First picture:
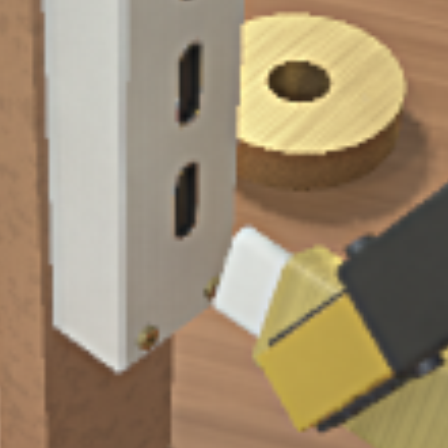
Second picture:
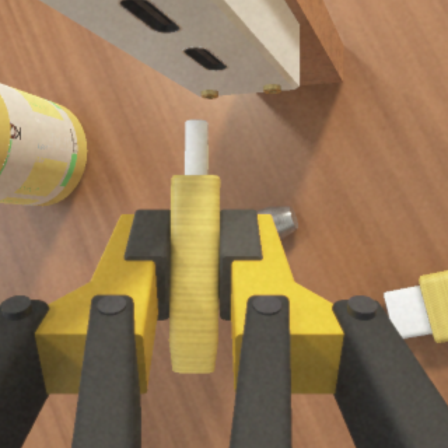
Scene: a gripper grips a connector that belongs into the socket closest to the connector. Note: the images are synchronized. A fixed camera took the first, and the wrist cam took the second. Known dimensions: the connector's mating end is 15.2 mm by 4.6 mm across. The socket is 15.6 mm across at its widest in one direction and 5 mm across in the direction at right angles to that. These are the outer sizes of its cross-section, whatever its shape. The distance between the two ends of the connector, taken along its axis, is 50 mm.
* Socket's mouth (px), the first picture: (186, 200)
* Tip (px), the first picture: (231, 267)
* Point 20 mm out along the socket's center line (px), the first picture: (278, 263)
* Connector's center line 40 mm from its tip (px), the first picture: (427, 400)
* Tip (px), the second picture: (197, 126)
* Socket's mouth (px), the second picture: (206, 59)
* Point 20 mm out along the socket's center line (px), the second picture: (205, 155)
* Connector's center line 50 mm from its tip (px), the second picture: (194, 361)
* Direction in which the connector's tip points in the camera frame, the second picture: [0.01, -1.00, 0.03]
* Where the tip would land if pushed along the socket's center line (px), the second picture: (198, 65)
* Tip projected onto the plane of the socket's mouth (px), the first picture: (171, 226)

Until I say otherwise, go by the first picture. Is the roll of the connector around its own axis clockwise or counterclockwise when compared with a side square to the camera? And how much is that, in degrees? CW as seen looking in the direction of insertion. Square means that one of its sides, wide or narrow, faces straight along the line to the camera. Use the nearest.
Counterclockwise, 32°

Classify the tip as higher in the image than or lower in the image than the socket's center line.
Lower

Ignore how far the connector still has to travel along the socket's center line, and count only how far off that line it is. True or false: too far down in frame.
True

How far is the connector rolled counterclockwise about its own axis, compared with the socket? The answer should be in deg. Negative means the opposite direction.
-21

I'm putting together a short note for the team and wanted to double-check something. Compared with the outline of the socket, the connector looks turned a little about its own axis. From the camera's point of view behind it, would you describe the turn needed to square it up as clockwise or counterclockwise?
Counterclockwise

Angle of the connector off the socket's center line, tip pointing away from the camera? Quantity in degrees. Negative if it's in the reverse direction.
0

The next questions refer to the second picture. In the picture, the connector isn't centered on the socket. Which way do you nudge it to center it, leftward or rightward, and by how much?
Rightward, 1.7 mm

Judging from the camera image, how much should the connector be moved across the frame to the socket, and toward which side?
1.7 mm toward the right
